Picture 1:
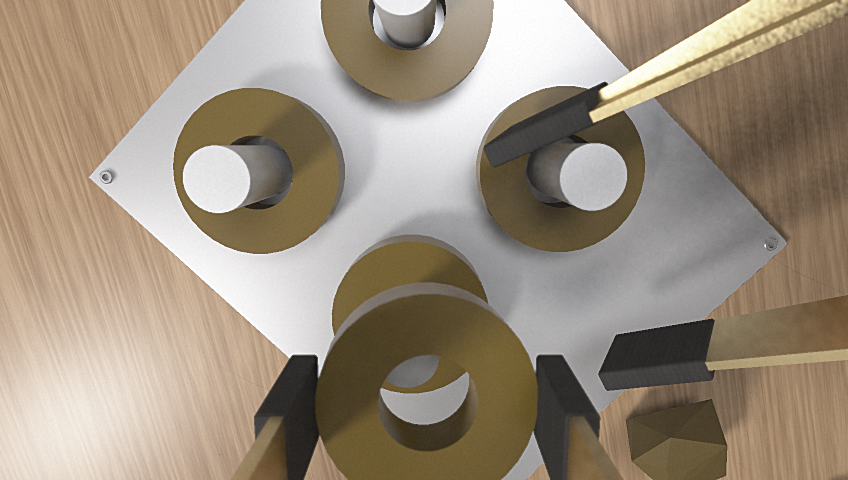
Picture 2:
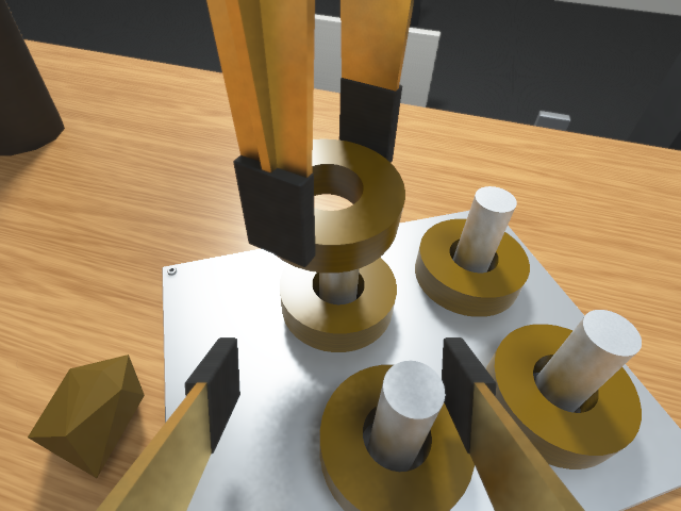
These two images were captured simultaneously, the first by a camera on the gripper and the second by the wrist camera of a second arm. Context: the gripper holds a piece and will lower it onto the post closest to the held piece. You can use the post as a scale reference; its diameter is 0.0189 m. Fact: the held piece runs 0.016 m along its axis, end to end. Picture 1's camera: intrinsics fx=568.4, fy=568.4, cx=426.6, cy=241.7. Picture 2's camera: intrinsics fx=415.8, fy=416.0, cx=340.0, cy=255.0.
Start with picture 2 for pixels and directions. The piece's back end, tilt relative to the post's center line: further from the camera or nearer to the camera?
nearer
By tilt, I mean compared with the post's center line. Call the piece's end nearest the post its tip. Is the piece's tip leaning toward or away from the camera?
It's leaning away from the camera.
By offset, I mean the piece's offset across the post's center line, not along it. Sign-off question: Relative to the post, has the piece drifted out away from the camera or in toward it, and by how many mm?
In toward the camera, 2.7 mm
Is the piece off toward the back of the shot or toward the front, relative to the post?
Toward the front
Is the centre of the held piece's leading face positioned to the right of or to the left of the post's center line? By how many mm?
5.9 mm left
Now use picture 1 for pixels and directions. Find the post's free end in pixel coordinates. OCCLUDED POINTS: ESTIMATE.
(407, 357)
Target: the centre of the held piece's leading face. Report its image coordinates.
(424, 381)
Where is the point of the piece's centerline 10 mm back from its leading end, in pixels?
(426, 394)
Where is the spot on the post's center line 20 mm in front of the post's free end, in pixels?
(404, 385)
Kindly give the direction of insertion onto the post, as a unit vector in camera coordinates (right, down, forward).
[0.00, -0.17, 0.99]
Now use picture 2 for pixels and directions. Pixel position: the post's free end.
(341, 226)
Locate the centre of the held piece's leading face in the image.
(327, 216)
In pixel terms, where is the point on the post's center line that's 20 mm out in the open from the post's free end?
(343, 188)
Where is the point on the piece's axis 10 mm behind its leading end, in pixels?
(328, 198)
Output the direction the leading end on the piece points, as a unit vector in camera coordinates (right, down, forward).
[-0.06, 0.62, 0.78]
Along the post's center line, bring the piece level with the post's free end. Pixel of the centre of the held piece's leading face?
(327, 230)
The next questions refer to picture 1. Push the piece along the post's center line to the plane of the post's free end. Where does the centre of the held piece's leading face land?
(424, 370)
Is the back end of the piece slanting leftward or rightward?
It slants rightward.
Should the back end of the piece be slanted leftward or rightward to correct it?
It should be slanted leftward.
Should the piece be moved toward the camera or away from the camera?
toward the camera
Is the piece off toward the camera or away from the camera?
away from the camera
